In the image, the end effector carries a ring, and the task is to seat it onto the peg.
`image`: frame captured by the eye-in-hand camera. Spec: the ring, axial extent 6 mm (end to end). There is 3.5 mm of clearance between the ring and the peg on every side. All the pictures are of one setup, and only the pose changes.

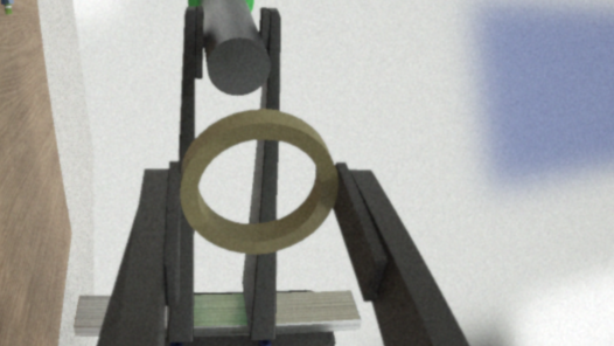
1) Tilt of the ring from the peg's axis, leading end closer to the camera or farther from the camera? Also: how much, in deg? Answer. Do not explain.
farther, 2 degrees
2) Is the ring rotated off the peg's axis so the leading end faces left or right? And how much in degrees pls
right, 1 degree
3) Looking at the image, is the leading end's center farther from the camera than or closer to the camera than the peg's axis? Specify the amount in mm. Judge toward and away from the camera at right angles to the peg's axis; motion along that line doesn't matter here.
farther, 5.3 mm
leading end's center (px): (257, 176)
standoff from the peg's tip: 41.1 mm

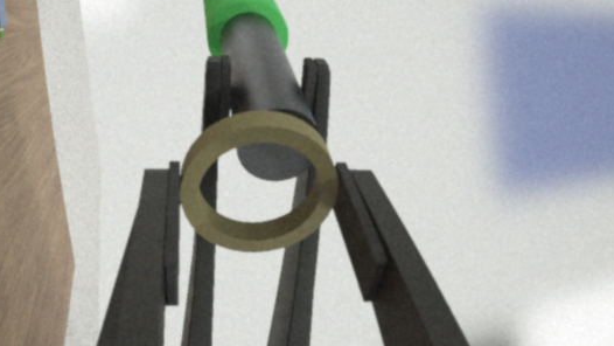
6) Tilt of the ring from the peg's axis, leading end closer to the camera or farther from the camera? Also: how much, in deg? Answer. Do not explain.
closer, 2 degrees
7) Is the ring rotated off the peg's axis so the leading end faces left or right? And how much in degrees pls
0 degrees
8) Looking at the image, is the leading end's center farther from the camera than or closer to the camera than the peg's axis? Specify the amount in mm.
farther, 5.4 mm
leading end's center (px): (257, 176)
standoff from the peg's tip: 0.6 mm

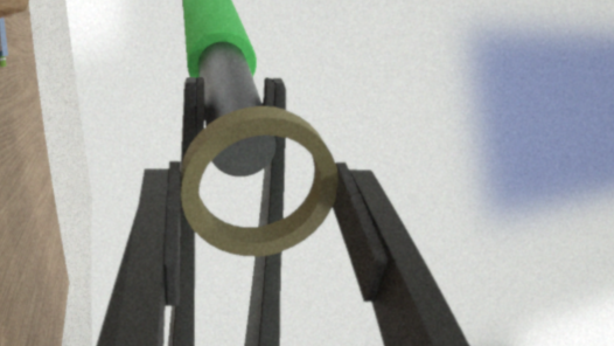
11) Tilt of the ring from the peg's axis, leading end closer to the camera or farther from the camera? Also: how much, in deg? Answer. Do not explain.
farther, 2 degrees
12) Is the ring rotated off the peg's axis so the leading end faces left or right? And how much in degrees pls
left, 2 degrees
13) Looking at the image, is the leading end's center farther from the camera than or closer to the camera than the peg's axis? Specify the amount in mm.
closer, 6.2 mm
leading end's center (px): (256, 177)
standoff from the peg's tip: 24.0 mm
